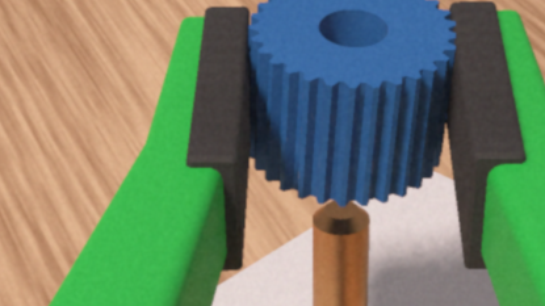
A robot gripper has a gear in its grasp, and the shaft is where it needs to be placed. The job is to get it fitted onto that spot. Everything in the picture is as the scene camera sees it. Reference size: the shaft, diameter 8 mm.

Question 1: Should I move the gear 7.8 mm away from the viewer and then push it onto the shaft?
No. Tilt the gear's top 3° to the left and 5° away from the viewer, pivoting on its lower end. Then make that move, and push it straight on.

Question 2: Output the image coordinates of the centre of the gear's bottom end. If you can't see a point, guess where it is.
[343, 145]

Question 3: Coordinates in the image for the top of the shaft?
[341, 209]

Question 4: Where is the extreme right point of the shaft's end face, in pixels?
[358, 209]

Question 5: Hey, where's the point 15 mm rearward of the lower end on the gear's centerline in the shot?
[351, 45]

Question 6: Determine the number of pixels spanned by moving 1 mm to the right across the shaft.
7.2

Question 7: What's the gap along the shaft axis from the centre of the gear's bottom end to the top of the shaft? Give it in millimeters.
15.2 mm

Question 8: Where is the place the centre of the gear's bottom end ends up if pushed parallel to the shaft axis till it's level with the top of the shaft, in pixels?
[342, 241]
